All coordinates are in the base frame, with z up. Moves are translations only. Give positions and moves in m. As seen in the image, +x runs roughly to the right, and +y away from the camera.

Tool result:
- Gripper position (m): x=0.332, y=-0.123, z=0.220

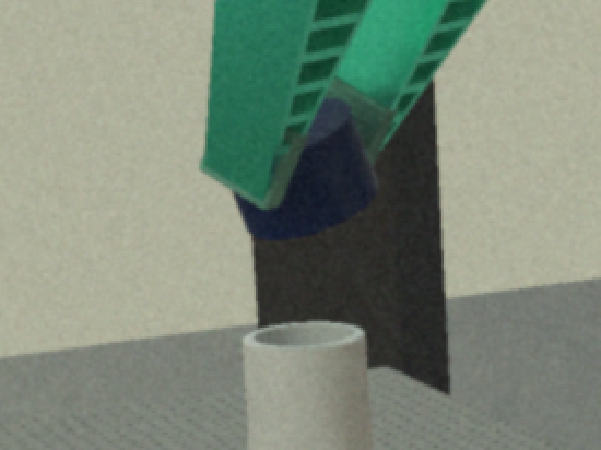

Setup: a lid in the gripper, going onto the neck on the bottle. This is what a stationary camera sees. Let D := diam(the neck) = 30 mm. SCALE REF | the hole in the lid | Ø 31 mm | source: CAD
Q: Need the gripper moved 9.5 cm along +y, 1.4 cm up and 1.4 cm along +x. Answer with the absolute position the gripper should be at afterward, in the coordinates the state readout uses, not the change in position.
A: x=0.346, y=-0.028, z=0.234
